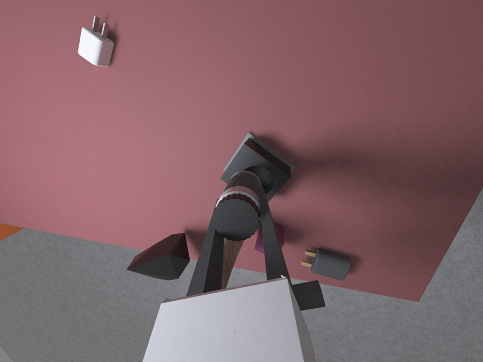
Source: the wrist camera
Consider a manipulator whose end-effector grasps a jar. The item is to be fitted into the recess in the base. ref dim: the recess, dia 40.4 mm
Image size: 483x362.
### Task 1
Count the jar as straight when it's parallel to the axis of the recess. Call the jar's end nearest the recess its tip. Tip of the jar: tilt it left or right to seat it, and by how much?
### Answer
Right by 4°
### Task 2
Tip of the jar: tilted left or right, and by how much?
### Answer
Left by 4°
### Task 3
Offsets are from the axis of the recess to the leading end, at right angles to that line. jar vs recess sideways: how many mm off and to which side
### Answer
10.3 mm, left
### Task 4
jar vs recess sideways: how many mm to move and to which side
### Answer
10.3 mm, right
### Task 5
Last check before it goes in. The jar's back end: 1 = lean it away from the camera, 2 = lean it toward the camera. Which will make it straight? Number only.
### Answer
1
